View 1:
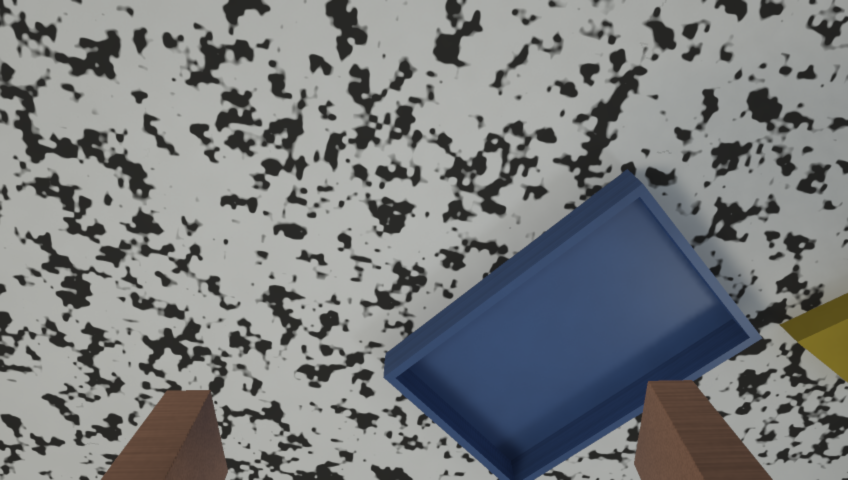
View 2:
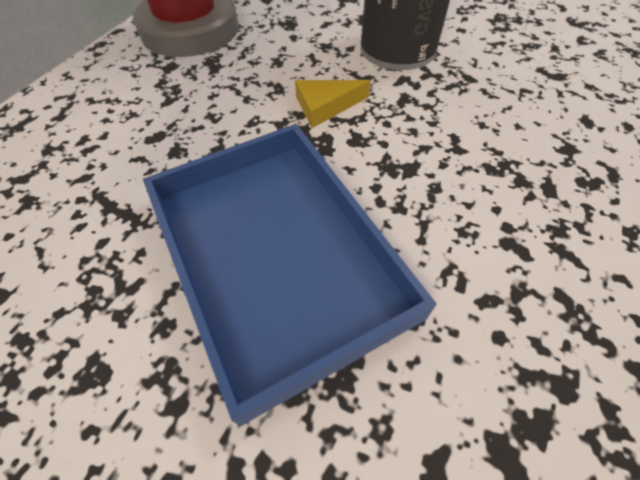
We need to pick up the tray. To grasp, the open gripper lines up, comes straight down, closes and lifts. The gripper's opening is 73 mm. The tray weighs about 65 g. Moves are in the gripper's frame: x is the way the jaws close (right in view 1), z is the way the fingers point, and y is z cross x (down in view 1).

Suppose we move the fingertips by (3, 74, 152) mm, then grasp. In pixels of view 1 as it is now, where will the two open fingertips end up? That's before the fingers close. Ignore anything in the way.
(355, 320) and (511, 317)

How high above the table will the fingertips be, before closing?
8 mm

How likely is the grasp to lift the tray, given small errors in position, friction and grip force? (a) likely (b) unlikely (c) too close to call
a
